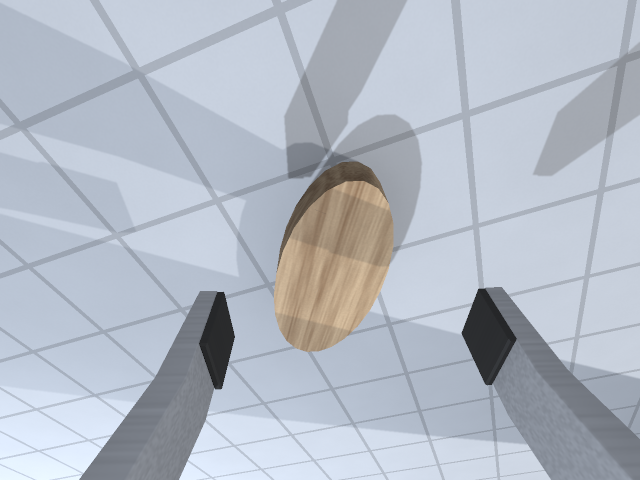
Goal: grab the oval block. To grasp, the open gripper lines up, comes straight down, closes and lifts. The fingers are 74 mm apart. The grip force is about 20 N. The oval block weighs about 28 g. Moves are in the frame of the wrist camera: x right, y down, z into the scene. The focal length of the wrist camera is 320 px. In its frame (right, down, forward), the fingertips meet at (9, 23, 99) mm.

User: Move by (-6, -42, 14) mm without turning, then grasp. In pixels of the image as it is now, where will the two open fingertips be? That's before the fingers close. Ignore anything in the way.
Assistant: (224, 187) and (433, 185)

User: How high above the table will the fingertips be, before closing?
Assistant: 5 mm

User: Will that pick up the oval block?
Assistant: Yes

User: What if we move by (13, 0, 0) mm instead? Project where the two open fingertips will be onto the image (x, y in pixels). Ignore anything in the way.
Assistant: (271, 314) and (509, 311)
